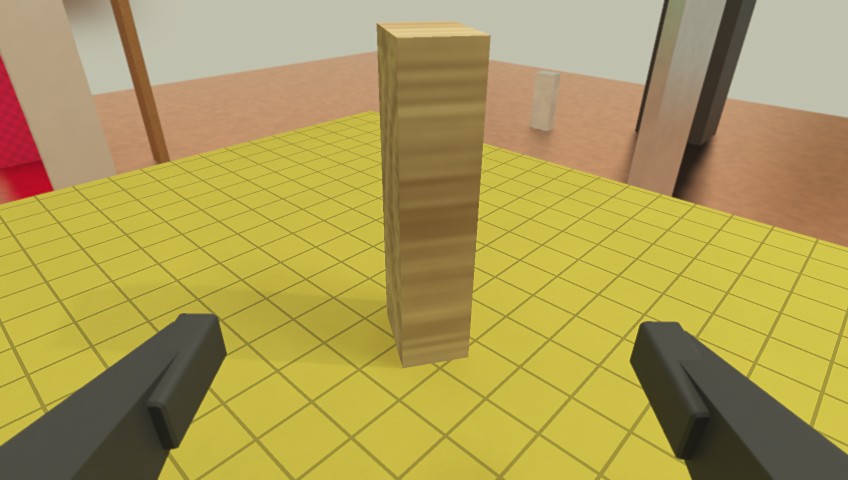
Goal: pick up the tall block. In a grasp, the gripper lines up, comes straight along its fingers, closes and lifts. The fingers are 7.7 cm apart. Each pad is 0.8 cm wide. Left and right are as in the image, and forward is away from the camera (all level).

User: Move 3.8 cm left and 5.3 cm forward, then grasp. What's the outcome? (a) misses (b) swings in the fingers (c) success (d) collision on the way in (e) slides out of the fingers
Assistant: d

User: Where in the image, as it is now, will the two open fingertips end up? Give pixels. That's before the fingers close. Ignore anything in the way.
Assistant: (154, 208) and (428, 212)

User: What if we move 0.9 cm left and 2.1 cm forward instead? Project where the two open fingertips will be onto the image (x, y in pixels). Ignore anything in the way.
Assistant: (216, 273) and (560, 279)

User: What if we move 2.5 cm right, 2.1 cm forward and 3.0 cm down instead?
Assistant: (373, 370) and (676, 375)
